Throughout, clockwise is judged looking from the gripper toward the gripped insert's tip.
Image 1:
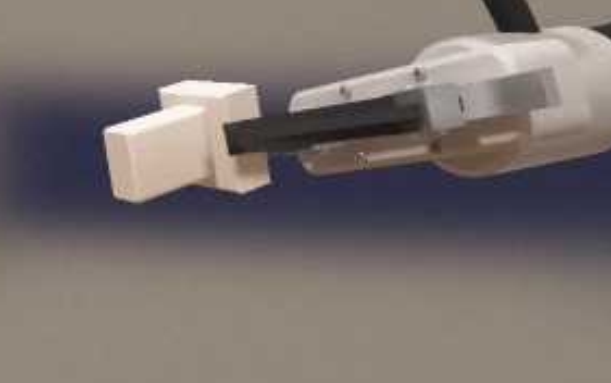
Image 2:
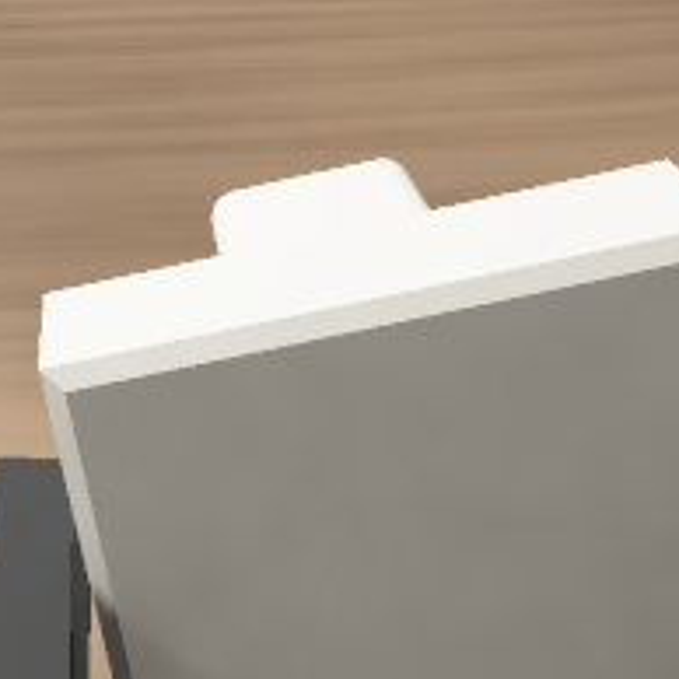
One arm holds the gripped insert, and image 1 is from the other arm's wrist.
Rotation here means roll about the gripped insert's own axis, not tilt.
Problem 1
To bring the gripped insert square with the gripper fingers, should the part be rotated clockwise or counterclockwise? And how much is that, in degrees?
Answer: clockwise, 13.5°
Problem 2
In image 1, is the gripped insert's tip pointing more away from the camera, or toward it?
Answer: toward
